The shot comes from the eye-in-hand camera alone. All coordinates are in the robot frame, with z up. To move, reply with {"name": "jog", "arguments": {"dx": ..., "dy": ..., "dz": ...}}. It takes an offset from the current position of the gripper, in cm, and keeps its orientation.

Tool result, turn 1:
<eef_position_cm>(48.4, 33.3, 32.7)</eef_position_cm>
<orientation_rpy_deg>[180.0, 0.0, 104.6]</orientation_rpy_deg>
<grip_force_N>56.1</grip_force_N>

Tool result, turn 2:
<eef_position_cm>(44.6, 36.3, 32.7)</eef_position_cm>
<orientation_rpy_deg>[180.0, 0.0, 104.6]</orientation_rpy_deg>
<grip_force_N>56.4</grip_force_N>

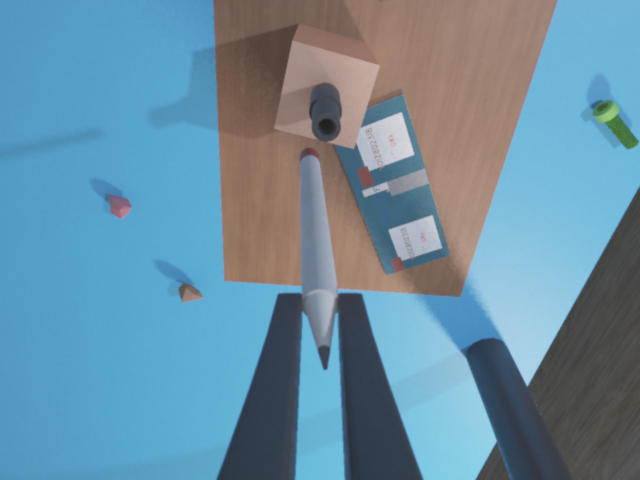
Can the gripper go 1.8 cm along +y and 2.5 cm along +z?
{"name": "jog", "arguments": {"dx": 0.0, "dy": 1.8, "dz": 2.5}}
